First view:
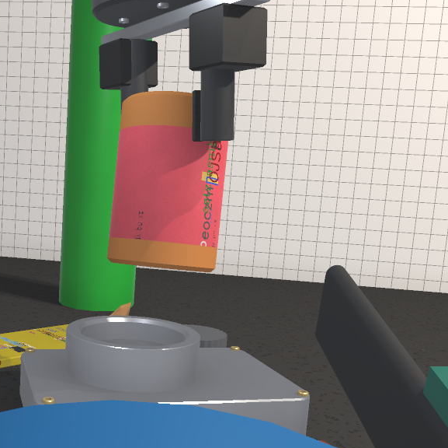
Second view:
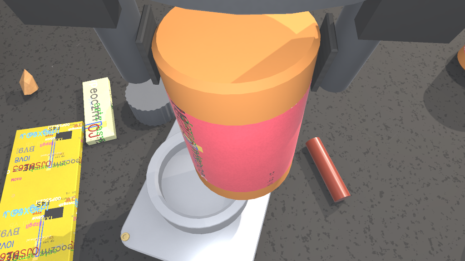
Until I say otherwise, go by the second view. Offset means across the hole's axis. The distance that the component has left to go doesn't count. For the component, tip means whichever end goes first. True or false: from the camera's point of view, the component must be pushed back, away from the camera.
True
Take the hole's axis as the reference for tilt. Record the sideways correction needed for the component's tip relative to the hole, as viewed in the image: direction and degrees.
Left, 4°
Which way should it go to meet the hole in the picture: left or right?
Left
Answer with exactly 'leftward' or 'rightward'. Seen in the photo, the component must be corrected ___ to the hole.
leftward
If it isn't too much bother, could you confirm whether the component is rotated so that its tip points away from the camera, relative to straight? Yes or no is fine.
No
